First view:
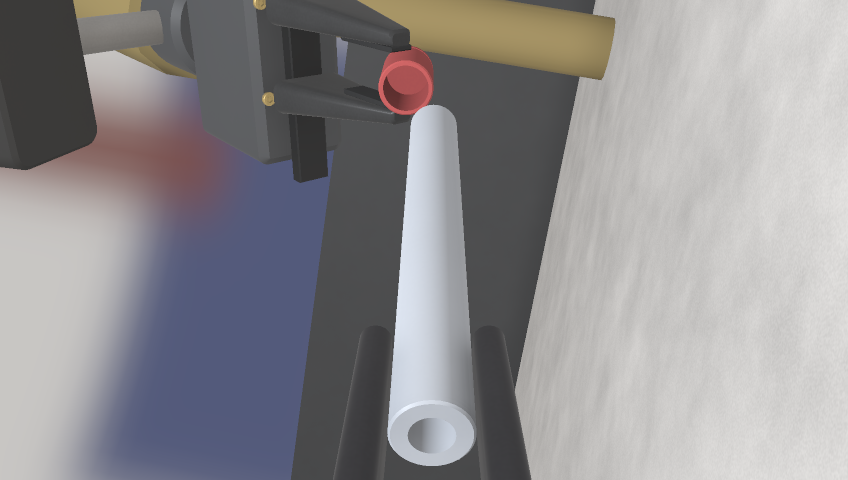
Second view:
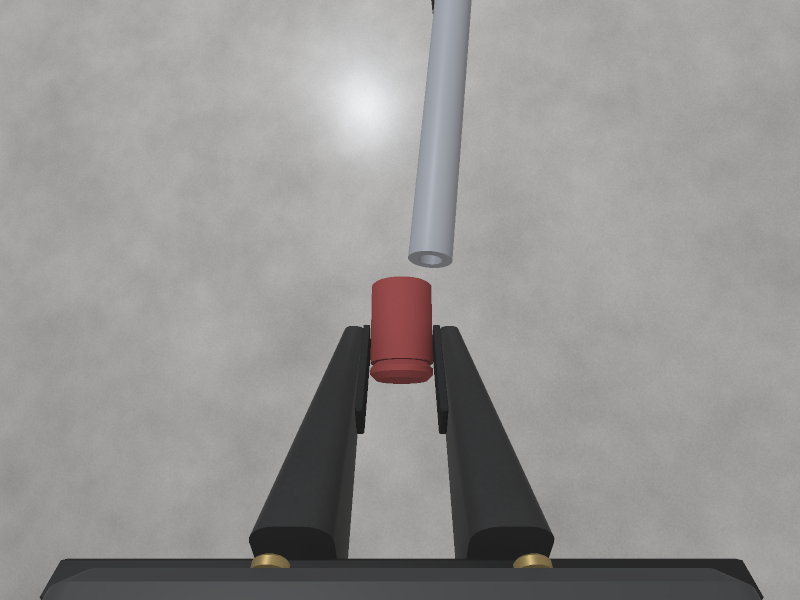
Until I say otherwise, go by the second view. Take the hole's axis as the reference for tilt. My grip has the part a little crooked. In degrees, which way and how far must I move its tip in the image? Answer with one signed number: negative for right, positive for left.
-6°
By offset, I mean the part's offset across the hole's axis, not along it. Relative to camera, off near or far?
Far
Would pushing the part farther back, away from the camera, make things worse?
Yes
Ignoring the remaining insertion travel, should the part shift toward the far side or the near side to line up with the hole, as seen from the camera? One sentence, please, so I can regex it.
It should shift toward the near side.
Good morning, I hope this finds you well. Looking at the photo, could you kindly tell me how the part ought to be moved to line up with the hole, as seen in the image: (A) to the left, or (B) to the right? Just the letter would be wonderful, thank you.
A
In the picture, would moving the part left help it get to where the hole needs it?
Yes
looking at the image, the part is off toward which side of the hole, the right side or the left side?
the right side
